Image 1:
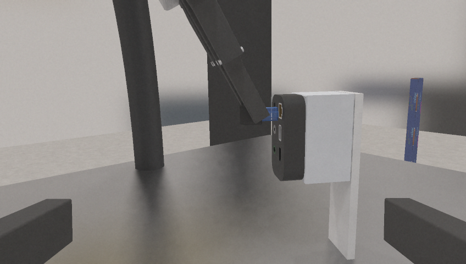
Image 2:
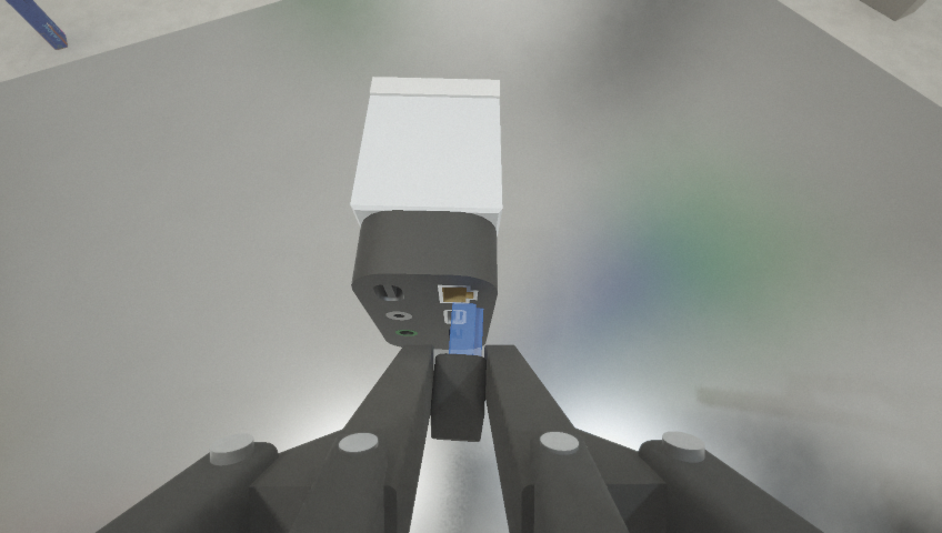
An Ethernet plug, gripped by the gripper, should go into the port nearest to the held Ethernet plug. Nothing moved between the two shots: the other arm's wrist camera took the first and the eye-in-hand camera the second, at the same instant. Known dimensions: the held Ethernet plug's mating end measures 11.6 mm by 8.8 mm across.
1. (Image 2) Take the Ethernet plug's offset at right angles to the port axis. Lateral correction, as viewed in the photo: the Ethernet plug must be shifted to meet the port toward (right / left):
Left
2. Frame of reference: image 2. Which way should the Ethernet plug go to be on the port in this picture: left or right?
left
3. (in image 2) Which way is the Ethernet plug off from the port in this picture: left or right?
right
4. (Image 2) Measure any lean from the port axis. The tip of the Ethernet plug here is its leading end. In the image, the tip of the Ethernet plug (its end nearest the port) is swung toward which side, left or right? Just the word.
right
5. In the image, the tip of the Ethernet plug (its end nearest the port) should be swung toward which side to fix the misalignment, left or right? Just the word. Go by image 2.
left
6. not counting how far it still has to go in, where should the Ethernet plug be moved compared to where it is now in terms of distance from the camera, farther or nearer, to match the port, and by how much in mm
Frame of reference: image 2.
nearer, 2.2 mm
